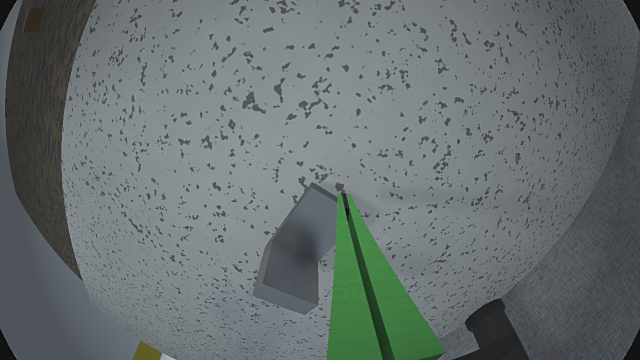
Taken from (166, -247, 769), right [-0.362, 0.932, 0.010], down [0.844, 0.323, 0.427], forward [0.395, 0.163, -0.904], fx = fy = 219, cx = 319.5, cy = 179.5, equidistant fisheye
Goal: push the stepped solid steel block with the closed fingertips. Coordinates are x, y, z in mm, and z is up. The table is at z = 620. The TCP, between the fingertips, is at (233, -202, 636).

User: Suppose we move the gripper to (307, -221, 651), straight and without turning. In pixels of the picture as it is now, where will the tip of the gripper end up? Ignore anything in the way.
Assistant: (285, 274)

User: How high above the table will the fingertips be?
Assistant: 31 mm

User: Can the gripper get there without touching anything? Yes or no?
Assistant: No
